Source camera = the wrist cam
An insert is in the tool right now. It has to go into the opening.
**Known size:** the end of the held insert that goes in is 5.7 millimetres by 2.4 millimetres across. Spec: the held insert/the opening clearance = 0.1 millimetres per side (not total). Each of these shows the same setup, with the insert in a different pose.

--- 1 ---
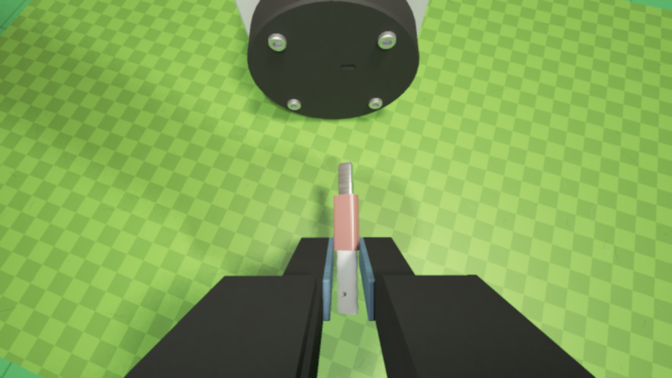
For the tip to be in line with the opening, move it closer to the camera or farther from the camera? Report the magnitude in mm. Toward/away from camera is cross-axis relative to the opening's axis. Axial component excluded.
1 mm farther
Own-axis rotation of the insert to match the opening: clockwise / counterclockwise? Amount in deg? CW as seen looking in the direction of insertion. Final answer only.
30° clockwise
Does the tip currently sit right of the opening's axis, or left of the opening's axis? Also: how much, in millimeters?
2 mm left
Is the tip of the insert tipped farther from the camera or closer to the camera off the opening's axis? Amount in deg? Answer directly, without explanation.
10° closer
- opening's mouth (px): (348, 67)

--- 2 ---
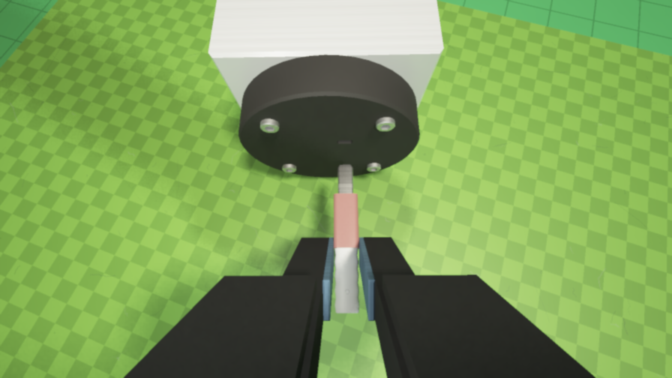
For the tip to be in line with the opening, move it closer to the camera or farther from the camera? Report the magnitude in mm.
0 mm
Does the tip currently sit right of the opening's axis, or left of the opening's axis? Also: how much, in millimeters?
0 mm
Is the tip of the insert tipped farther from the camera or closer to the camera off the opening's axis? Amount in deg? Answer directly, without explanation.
0°
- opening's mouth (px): (344, 141)

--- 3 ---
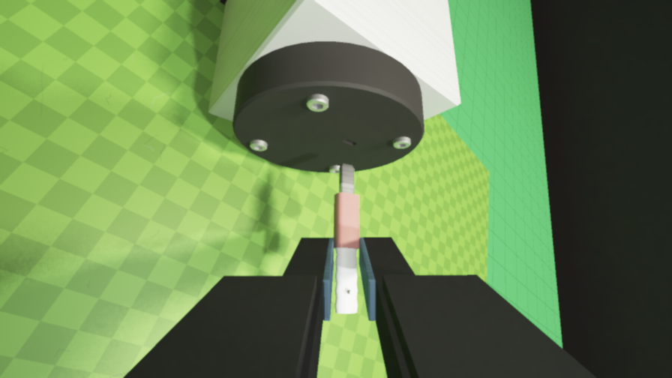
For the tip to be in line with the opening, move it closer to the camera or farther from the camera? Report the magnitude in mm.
0 mm
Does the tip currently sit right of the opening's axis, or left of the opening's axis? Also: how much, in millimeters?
1 mm left
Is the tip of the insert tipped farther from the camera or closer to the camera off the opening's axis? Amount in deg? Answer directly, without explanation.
0°
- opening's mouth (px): (349, 142)

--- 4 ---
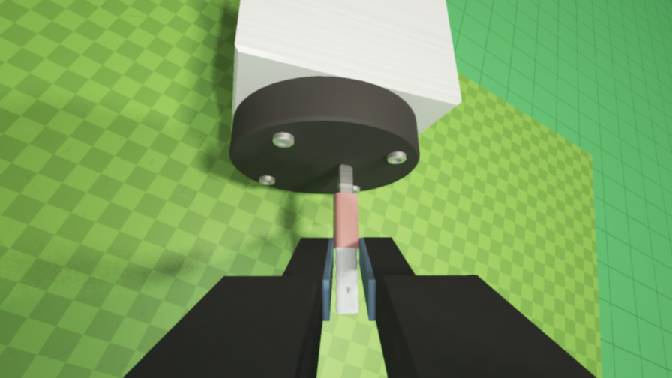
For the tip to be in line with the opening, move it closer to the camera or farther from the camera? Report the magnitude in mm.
0 mm
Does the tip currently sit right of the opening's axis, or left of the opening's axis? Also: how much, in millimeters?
0 mm
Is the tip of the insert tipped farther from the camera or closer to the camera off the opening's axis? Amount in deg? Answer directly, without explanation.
0°
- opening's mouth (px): (345, 165)

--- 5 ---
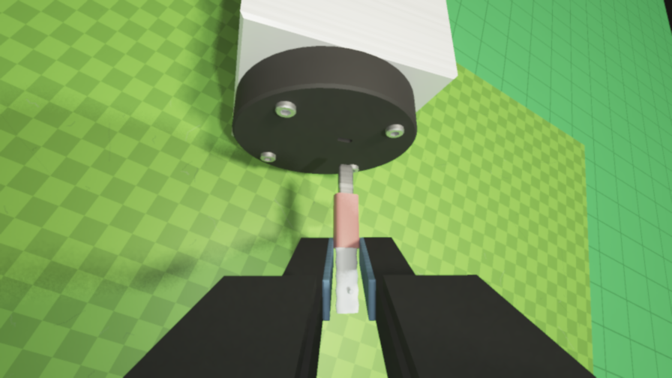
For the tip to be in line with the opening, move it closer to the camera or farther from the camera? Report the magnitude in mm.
0 mm
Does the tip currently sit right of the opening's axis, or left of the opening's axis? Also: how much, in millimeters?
0 mm
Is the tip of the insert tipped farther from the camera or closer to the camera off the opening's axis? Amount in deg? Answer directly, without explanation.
0°
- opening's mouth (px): (344, 140)
